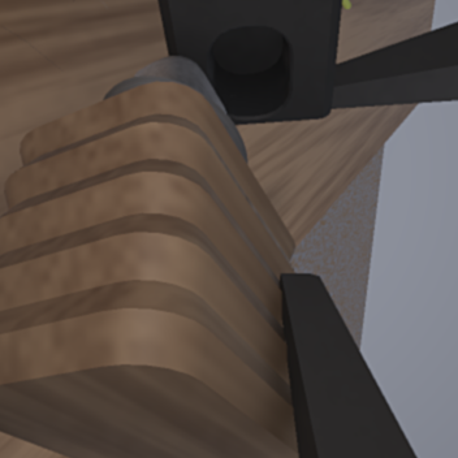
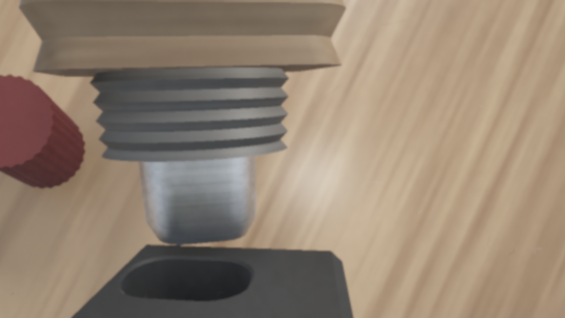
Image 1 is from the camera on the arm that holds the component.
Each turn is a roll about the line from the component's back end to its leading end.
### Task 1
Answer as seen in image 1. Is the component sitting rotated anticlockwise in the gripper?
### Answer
yes

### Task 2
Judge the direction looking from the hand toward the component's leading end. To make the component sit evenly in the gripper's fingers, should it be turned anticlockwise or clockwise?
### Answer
clockwise

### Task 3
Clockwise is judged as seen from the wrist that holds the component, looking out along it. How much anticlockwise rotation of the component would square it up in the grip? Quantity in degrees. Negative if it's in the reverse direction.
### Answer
-25.5
